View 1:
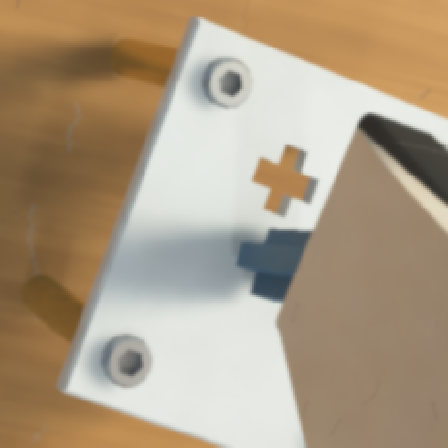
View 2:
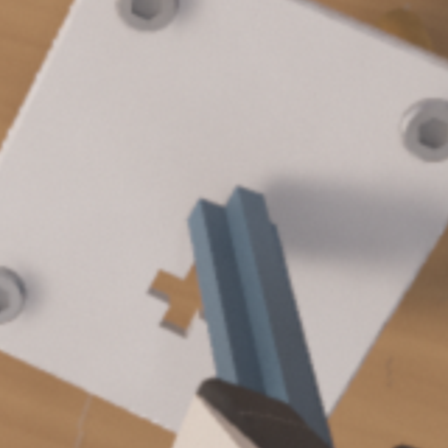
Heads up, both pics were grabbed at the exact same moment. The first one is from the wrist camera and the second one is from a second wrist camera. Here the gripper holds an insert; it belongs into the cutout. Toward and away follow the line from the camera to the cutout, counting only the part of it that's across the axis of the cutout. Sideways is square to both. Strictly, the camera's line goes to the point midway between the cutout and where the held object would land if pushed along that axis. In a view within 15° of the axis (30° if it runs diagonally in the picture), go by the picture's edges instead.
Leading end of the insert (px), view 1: (269, 264)
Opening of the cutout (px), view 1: (285, 180)
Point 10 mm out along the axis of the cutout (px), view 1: (328, 196)
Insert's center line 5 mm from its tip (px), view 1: (284, 266)
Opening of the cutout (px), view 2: (191, 298)
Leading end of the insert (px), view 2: (231, 220)
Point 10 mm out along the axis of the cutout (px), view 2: (191, 345)
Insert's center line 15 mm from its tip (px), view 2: (252, 317)
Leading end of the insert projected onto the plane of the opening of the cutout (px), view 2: (230, 213)
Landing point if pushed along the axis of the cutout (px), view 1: (262, 261)
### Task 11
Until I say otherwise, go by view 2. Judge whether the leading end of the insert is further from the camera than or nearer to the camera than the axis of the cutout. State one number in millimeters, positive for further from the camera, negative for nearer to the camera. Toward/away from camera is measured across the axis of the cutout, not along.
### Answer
-8.4
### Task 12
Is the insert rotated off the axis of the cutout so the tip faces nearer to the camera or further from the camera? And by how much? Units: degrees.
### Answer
11° nearer
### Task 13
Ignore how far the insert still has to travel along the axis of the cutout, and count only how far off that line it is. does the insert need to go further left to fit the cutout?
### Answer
yes
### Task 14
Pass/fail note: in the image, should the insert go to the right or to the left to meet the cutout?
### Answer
To the left
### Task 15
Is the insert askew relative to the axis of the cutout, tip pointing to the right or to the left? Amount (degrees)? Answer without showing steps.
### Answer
6° left
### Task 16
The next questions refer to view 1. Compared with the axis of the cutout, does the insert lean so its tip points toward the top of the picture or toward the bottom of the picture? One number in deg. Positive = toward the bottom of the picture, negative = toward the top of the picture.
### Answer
7
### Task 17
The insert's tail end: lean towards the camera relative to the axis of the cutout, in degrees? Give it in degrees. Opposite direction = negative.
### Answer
10
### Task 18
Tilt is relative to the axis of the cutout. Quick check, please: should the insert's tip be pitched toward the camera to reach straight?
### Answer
Yes
